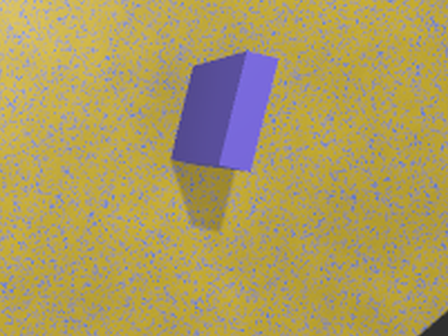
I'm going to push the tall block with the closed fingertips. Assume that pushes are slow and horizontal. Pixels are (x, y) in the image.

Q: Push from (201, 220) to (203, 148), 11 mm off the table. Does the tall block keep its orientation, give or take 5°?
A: Yes
